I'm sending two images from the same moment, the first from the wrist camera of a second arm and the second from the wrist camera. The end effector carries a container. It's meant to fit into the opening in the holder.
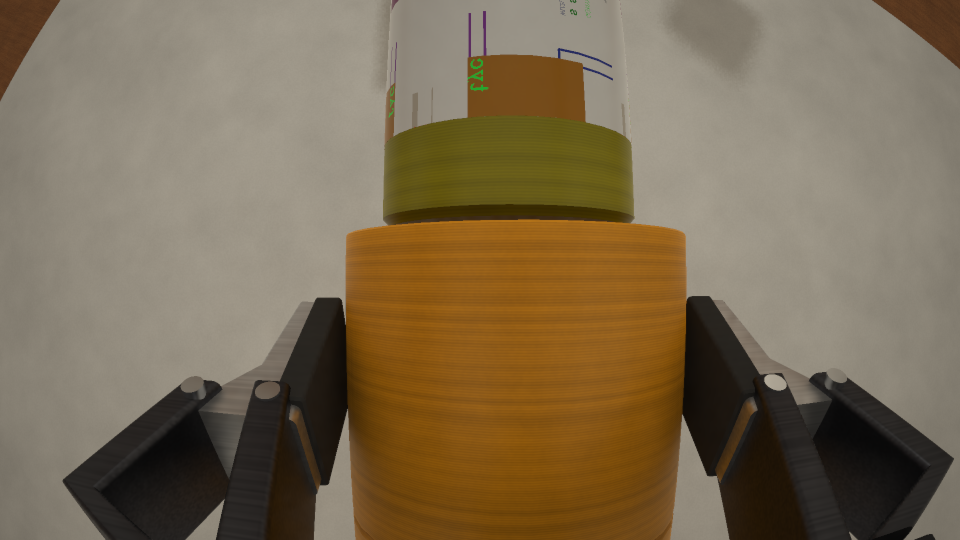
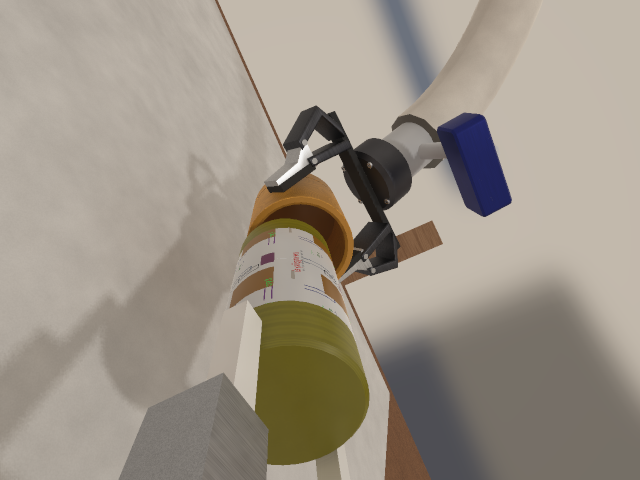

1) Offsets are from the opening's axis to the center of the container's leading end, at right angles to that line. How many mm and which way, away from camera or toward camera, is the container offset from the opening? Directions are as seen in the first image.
13 mm away from the camera.
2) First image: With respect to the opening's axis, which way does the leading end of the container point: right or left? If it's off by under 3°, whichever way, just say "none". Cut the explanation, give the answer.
none
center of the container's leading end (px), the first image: (508, 229)
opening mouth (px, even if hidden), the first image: (515, 237)
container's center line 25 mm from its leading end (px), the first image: (507, 134)
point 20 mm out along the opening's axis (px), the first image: (515, 152)
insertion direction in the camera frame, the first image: [0.00, 1.00, -0.03]
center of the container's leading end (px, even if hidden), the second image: (285, 259)
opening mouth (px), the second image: (300, 248)
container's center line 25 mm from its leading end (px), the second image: (285, 276)
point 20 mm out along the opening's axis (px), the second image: (301, 260)
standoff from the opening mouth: 3 mm
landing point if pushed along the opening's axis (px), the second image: (285, 258)
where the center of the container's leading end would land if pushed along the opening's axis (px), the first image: (508, 241)
